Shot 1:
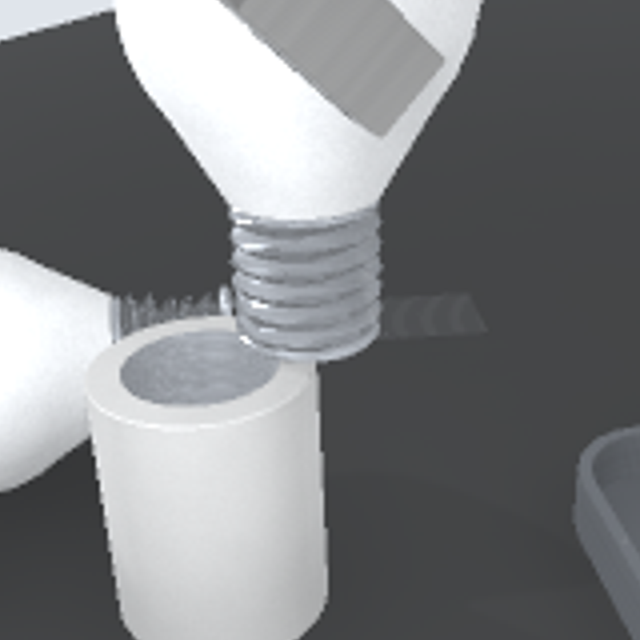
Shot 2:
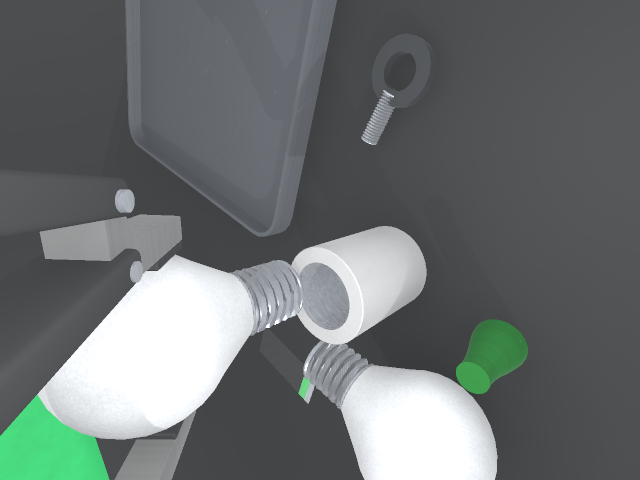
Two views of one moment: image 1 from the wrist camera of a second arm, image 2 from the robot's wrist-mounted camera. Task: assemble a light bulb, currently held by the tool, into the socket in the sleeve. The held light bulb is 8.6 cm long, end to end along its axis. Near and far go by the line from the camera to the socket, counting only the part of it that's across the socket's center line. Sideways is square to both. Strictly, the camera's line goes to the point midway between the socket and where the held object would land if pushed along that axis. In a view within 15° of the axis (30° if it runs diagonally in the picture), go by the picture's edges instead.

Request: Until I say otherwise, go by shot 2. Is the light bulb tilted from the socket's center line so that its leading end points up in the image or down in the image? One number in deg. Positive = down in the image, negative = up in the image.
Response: +1
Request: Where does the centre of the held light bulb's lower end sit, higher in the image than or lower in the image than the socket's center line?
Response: Higher
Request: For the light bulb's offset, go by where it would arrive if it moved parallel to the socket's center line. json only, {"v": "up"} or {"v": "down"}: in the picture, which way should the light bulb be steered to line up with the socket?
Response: {"v": "down"}
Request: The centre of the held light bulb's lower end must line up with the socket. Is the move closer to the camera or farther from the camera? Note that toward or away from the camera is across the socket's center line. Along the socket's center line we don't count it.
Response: Closer
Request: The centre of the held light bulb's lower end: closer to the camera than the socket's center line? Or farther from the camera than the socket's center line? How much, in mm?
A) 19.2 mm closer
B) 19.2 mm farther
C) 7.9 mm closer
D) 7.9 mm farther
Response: B
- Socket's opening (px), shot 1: (199, 365)
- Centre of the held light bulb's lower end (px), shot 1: (308, 330)
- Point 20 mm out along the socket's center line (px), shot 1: (187, 257)
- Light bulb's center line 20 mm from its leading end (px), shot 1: (304, 225)
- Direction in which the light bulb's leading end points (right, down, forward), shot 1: [0.06, 0.89, 0.45]
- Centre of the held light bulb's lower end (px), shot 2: (284, 288)
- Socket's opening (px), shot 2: (321, 296)
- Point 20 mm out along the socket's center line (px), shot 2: (283, 314)
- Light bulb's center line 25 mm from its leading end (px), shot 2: (235, 305)
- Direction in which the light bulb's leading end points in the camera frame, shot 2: [0.69, -0.17, 0.71]
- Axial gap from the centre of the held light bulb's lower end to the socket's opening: 0.7 mm
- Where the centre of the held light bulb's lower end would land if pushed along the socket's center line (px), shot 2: (286, 287)
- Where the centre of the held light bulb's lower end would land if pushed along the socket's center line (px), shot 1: (308, 334)
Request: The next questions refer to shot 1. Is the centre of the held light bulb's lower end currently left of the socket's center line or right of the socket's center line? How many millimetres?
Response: 19.3 mm right
